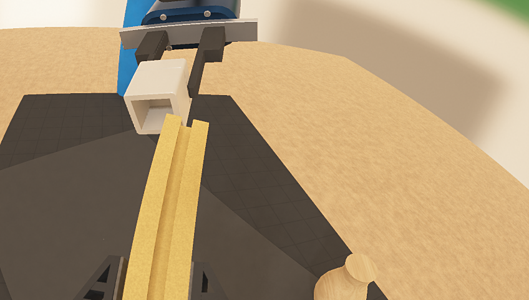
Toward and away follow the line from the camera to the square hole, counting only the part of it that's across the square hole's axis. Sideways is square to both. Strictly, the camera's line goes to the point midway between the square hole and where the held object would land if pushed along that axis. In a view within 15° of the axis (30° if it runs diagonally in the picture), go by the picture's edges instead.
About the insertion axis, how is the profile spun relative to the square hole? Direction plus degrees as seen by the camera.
CW 19°
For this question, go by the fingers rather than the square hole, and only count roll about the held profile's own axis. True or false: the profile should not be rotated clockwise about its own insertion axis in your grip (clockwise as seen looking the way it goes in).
True
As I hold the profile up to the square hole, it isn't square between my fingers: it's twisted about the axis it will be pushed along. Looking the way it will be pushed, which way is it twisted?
Clockwise
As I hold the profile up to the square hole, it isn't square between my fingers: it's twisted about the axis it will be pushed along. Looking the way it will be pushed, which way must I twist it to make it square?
Counterclockwise
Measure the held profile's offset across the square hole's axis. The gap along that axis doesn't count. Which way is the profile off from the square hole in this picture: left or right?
right
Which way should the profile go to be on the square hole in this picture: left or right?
left
